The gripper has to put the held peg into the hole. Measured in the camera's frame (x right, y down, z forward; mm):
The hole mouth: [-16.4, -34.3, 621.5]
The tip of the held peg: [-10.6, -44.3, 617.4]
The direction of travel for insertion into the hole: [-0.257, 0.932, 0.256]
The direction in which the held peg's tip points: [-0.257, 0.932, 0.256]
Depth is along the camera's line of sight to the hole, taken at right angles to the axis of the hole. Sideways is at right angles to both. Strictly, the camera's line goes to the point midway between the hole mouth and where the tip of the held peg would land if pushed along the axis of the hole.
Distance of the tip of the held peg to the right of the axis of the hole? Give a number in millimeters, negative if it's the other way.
2.9

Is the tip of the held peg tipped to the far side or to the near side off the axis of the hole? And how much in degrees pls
0°

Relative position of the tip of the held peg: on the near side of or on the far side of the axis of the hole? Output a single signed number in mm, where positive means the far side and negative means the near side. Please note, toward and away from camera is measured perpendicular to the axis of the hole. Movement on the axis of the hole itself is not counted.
-1.2
